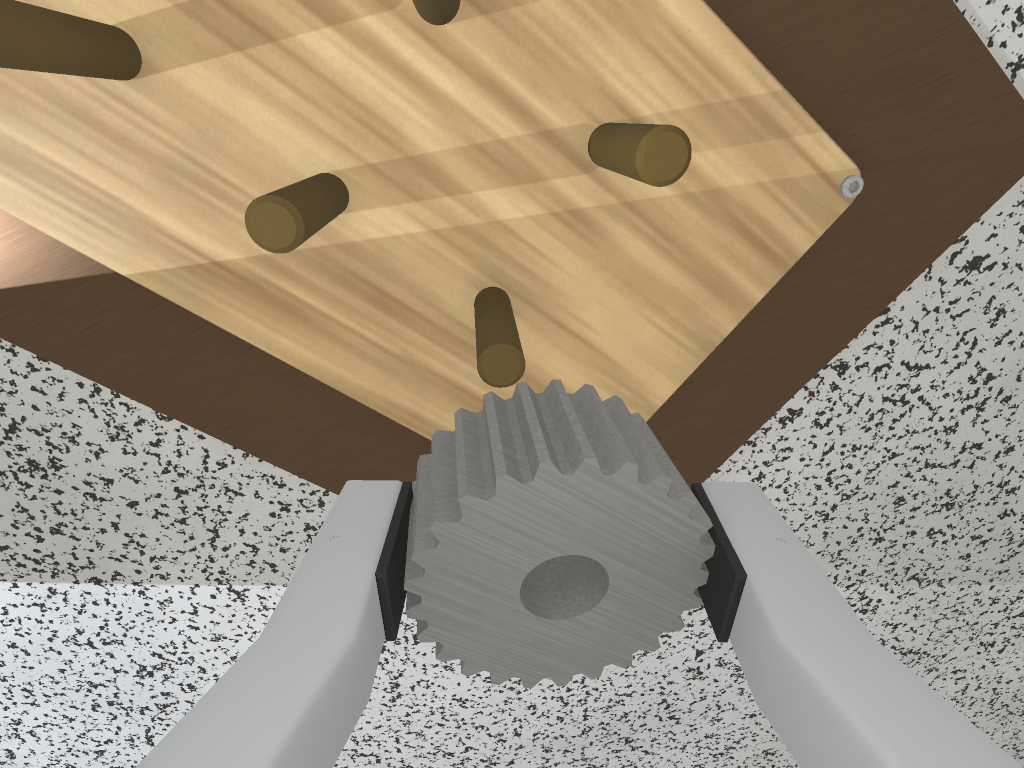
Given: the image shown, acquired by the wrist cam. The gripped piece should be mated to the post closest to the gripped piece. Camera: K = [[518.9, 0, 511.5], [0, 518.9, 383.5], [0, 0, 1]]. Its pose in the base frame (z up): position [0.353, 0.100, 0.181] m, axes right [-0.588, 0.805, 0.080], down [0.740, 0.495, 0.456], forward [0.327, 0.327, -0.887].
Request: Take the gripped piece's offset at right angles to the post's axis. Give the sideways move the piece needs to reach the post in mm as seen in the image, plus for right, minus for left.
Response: -3.4 mm
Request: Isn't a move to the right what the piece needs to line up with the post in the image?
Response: No
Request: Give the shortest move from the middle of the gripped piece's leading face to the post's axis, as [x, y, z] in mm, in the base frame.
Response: [-2.8, -7.6, 0.0]
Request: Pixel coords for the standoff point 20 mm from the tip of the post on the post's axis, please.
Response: [507, 408]
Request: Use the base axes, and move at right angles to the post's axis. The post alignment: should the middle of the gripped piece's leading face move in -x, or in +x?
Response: -x
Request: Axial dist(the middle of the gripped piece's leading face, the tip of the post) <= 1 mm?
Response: no
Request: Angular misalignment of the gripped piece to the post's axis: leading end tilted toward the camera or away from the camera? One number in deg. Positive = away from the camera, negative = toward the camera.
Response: -0.6
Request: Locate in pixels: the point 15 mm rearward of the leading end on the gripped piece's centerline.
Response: [554, 551]
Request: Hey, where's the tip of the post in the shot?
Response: [501, 368]
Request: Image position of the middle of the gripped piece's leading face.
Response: [539, 491]
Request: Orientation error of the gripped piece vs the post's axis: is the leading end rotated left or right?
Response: left
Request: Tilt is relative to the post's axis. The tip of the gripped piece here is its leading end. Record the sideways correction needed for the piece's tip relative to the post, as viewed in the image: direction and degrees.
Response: Right, 2.2°
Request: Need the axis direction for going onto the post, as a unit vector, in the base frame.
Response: [0.00, 0.00, -1.00]
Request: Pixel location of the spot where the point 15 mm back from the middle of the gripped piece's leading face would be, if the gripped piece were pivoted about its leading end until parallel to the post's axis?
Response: [551, 551]
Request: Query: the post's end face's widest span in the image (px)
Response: 38
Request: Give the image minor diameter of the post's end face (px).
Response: 34
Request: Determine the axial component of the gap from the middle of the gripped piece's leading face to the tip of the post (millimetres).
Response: 39.7
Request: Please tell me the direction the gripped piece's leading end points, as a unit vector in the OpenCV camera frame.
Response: [-0.12, -0.46, 0.88]
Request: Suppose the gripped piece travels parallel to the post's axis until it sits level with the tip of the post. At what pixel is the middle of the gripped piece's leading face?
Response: [519, 391]
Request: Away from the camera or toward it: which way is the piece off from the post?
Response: away
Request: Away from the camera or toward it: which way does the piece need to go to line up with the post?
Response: toward
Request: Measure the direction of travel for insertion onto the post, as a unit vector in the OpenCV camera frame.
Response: [-0.08, -0.46, 0.89]
